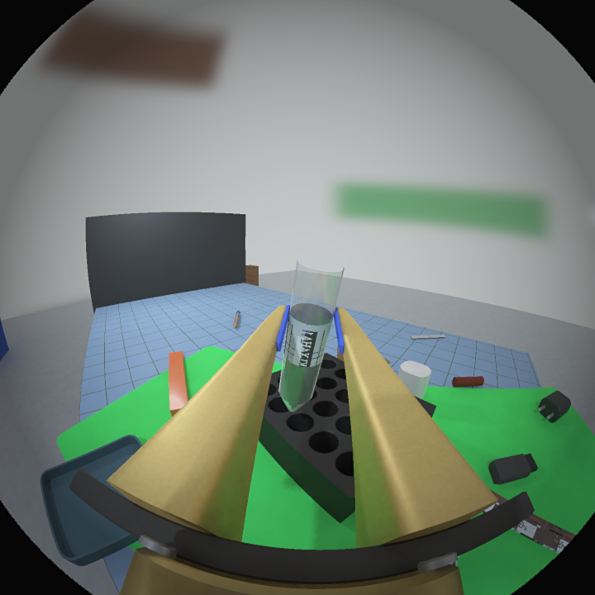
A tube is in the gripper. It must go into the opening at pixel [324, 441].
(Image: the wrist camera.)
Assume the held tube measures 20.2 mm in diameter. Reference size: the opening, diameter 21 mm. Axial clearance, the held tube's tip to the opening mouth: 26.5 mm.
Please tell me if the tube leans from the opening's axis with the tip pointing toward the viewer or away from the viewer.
Away

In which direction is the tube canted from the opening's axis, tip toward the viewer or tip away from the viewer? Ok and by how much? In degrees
11 deg away

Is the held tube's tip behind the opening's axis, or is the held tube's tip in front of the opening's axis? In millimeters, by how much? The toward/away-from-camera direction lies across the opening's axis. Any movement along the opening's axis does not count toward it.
4.5 mm behind

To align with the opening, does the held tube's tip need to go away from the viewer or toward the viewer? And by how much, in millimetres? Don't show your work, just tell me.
4.5 mm toward

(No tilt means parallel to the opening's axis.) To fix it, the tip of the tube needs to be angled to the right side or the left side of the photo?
It needs to be angled to the right side.

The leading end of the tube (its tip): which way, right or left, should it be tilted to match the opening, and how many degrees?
Right, 8°
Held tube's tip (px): (292,408)
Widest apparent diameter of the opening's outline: 30 px
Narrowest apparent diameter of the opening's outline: 22 px
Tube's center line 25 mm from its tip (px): (297,383)
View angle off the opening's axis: 40 deg
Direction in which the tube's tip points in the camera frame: [-0.15, 0.90, 0.42]
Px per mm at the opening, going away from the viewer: 1.0
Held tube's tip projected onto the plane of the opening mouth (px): (292,434)
